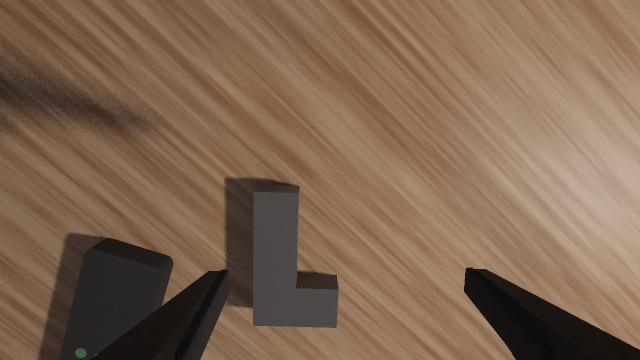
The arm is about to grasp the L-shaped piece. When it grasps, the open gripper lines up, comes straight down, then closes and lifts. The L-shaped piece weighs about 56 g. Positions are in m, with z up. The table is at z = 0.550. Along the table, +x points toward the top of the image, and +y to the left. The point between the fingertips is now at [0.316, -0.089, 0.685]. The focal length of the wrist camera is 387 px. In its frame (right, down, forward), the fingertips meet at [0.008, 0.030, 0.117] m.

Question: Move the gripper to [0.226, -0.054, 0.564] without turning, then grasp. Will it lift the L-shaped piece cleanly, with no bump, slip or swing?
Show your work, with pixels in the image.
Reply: Open fingertips: [221, 325] and [329, 324]
Their height above the table: 0.014 m
Way in: a finger hits the L-shaped piece at [333, 325].
Answer: No
